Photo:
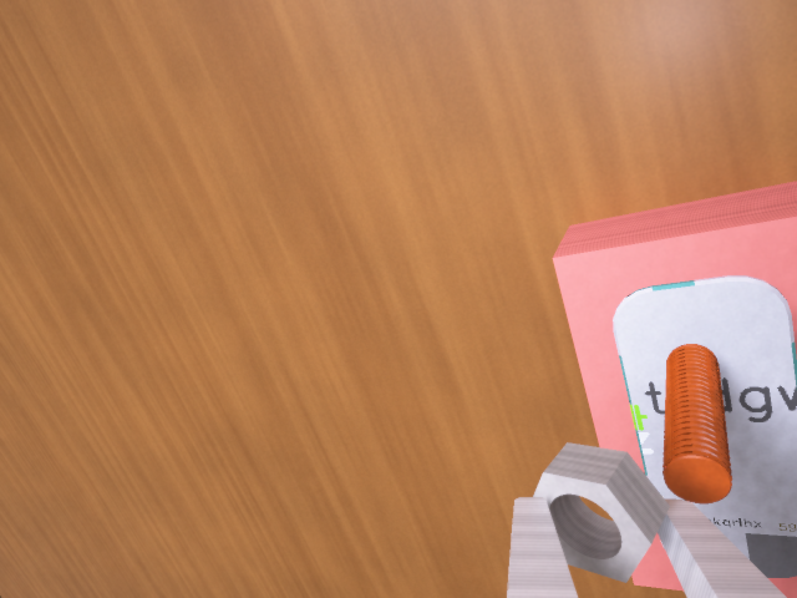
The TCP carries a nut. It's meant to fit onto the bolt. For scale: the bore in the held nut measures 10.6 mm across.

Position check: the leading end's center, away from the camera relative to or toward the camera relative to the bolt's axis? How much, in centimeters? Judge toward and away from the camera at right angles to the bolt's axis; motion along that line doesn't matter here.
Toward, 0.28 cm
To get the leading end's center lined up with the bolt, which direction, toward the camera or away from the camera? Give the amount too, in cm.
Away, 0.28 cm
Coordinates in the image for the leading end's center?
(606, 491)
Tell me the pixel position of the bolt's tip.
(696, 481)
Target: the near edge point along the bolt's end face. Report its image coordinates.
(699, 457)
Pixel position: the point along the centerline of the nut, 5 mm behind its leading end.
(593, 511)
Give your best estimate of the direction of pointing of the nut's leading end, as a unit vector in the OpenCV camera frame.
[0.64, -0.35, 0.69]
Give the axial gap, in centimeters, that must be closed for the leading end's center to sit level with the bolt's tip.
0.91 cm
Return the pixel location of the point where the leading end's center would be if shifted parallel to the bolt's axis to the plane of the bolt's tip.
(612, 453)
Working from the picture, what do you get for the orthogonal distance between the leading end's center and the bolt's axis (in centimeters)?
1.29 cm
